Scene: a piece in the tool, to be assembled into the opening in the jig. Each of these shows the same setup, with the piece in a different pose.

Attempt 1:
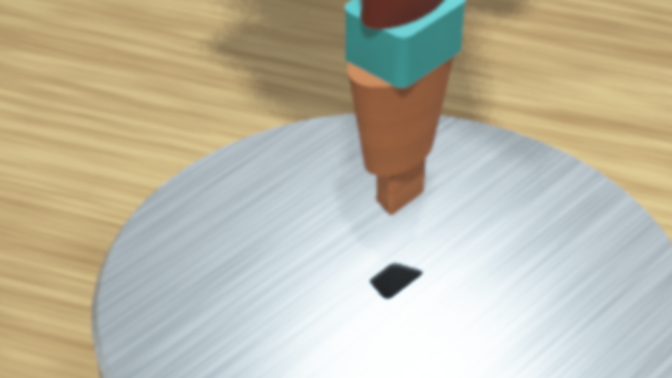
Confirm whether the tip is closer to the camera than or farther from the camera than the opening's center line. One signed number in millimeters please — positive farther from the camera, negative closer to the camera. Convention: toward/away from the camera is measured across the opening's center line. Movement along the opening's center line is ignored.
0
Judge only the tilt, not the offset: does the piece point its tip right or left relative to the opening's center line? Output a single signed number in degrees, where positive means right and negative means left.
0
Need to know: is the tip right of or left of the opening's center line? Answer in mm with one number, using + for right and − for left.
0
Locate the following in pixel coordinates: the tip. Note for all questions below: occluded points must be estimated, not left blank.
[397, 198]
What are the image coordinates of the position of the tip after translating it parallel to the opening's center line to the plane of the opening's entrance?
[393, 278]
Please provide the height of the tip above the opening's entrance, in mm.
20

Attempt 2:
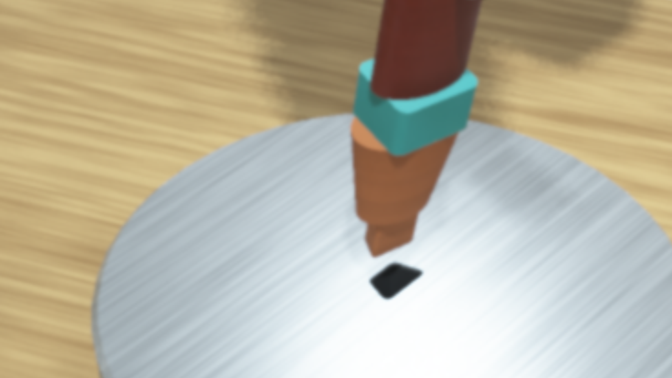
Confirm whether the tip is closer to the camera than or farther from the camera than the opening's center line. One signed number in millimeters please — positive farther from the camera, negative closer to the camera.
0
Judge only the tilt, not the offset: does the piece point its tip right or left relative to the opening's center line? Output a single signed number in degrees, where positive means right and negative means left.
-7
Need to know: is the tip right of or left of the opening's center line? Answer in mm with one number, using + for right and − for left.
-2
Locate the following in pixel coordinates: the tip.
[385, 241]
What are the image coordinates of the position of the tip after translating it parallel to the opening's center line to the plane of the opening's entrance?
[383, 278]
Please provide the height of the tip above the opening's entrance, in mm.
9

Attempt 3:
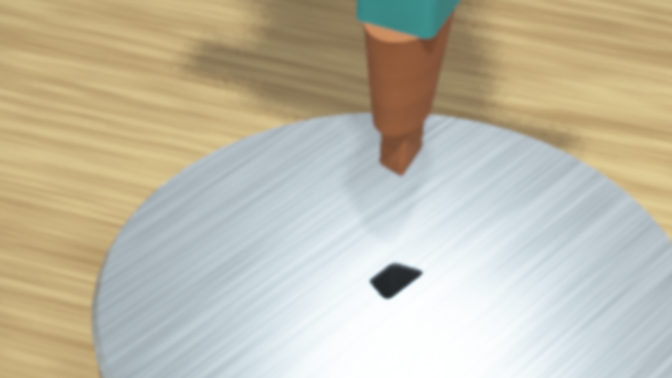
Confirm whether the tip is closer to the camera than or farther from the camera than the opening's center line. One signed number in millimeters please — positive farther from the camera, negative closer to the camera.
0
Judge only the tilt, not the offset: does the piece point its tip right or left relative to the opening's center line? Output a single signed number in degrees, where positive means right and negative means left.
-2
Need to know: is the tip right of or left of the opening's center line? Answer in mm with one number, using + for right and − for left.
0
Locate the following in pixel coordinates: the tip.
[399, 158]
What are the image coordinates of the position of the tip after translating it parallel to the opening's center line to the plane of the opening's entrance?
[393, 278]
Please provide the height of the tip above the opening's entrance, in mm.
29

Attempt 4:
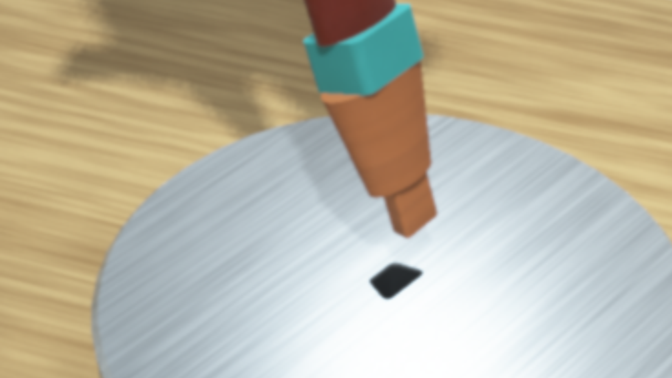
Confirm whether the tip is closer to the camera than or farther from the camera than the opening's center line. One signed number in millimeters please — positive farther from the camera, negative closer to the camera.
4
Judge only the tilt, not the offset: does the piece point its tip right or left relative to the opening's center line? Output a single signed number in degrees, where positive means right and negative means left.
17
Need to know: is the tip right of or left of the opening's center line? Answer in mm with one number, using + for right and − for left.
3
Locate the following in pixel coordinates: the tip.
[413, 225]
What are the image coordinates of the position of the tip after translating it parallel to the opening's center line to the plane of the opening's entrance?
[411, 267]
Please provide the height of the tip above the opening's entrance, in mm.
11

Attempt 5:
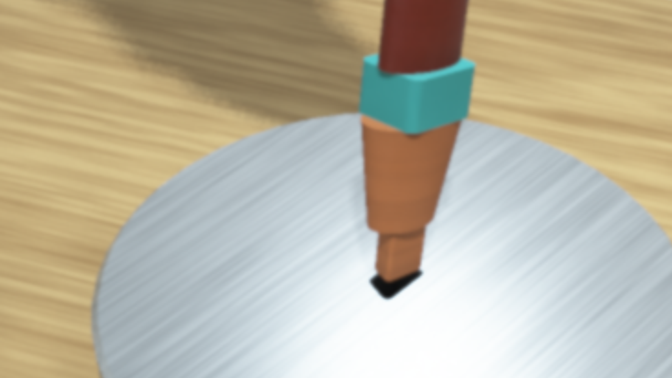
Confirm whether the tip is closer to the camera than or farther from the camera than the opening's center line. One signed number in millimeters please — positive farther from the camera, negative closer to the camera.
-4
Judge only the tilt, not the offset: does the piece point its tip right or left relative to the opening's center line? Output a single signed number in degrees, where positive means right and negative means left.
-4
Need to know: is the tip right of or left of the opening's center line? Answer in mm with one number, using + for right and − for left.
0
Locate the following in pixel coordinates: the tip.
[394, 270]
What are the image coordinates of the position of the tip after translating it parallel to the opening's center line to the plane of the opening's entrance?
[393, 291]
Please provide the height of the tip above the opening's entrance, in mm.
6

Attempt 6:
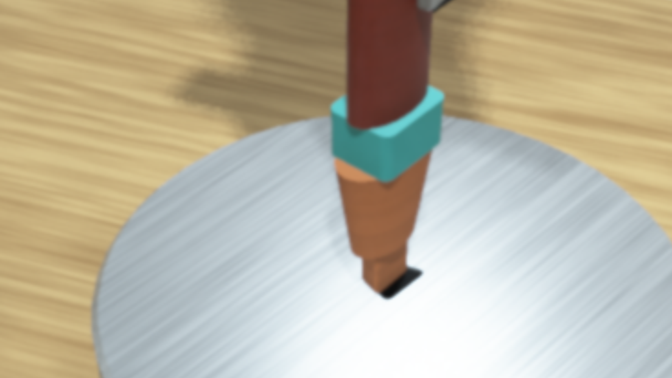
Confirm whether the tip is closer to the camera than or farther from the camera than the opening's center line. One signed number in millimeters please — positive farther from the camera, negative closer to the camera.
0
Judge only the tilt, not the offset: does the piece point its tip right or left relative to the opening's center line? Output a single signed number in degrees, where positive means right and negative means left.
0
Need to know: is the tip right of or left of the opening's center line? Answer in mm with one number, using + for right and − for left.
-2
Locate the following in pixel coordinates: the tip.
[381, 276]
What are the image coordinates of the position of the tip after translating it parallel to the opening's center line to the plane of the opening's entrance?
[381, 279]
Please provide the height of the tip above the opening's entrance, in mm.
1
